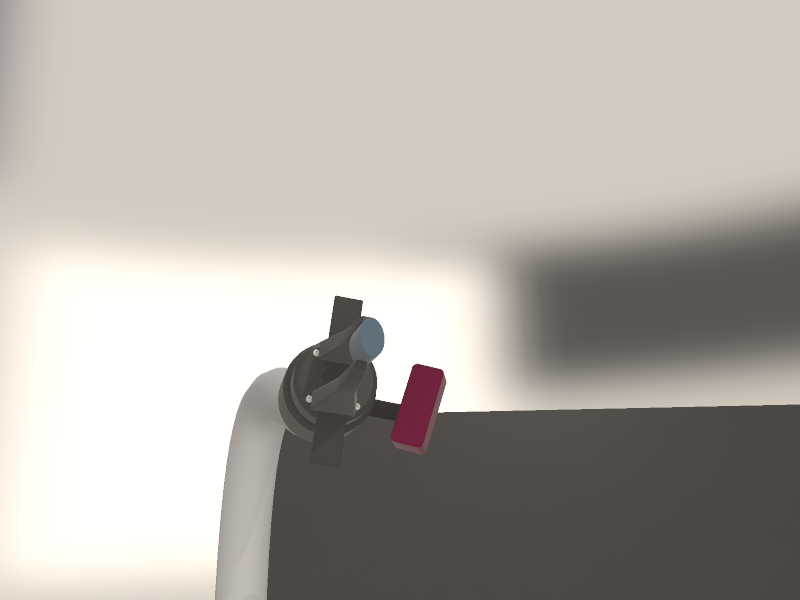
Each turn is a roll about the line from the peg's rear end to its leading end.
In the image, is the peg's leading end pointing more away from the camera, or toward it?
Toward
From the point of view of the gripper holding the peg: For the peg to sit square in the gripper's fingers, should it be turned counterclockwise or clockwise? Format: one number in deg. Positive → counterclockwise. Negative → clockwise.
15.3
